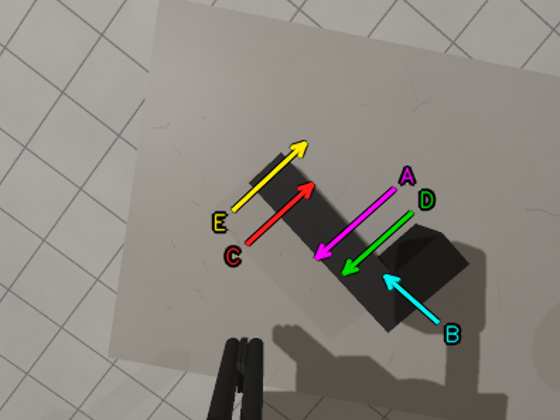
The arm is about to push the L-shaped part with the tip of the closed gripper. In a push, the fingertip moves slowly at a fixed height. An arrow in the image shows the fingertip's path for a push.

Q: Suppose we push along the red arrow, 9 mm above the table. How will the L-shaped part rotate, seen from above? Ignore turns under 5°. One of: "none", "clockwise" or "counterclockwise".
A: clockwise
